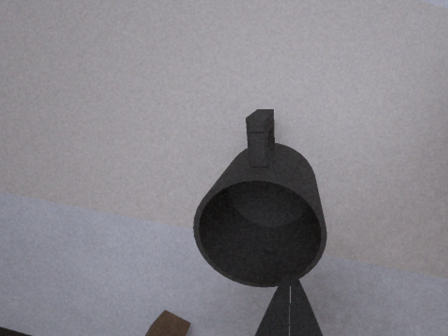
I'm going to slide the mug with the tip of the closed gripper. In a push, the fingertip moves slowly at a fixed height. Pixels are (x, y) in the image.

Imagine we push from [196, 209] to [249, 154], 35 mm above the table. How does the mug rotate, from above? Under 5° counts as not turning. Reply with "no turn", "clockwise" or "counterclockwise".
clockwise
